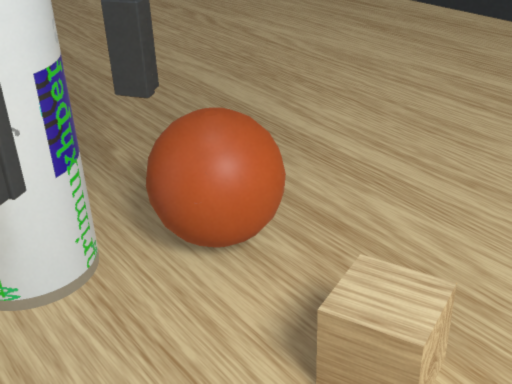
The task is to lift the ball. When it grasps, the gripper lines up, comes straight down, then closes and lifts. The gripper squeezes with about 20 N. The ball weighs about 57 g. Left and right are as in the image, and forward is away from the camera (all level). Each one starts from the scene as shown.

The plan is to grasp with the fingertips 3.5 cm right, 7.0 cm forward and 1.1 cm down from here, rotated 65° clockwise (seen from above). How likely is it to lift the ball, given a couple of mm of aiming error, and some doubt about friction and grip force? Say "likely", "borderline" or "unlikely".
unlikely

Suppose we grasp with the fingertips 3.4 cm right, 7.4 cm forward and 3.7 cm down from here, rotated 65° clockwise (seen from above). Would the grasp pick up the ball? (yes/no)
no

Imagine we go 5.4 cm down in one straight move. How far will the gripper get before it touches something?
About 3.0 cm
